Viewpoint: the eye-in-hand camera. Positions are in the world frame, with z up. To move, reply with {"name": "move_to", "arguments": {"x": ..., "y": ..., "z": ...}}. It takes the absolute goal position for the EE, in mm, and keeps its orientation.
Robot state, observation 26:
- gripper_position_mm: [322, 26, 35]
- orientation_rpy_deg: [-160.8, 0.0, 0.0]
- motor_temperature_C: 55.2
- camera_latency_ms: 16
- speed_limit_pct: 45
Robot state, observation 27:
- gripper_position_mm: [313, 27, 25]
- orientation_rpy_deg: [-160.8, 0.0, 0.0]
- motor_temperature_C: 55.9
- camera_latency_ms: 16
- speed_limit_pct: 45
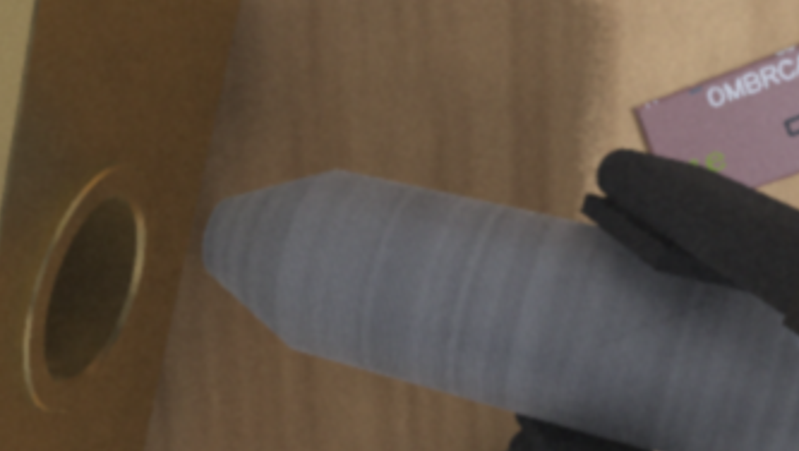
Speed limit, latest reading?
45%

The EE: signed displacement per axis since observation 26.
[-9, 1, -10]
